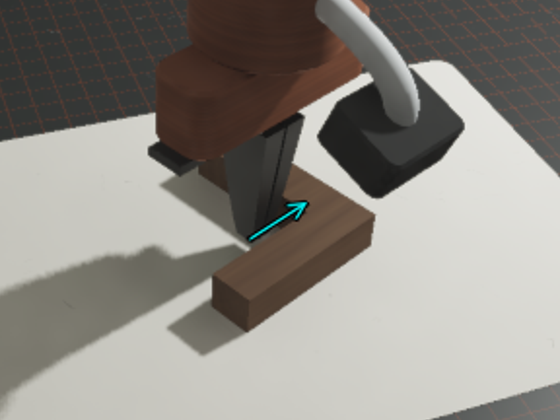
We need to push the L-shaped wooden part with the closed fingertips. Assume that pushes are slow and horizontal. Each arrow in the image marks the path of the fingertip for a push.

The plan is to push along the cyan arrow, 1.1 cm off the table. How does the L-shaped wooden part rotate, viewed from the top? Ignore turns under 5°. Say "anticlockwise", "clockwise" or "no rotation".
no rotation
